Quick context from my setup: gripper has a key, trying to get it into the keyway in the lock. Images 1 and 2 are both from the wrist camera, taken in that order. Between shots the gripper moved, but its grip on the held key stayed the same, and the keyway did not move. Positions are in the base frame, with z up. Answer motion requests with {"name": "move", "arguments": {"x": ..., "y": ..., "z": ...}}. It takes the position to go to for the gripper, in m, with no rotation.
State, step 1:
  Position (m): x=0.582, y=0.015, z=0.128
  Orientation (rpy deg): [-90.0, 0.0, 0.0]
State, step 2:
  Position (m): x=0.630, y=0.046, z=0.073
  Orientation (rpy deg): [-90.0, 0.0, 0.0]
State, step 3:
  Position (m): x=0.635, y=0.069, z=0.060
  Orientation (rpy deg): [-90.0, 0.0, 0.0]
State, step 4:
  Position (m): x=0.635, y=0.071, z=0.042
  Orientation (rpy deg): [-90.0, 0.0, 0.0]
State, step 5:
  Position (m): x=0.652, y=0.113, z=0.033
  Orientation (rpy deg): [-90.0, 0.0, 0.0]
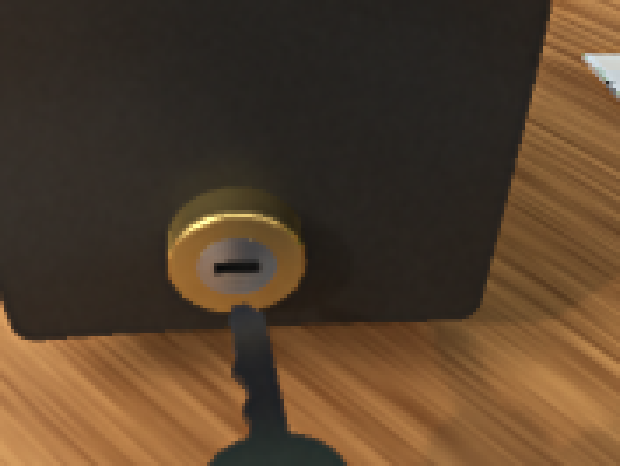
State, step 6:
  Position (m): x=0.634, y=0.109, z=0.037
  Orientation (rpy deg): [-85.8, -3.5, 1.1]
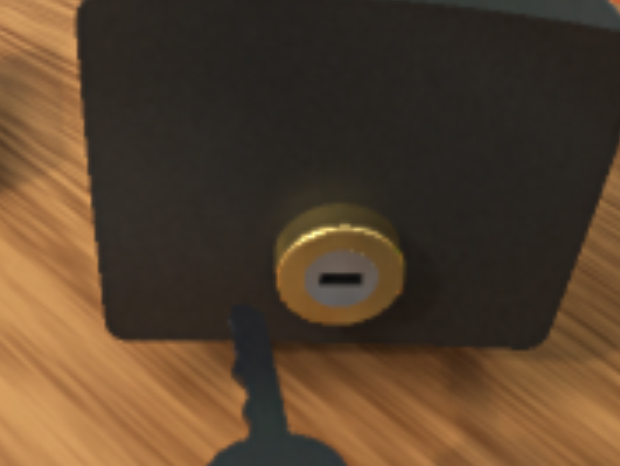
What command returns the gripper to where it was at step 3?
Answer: {"name": "move", "arguments": {"x": 0.635, "y": 0.069, "z": 0.060}}
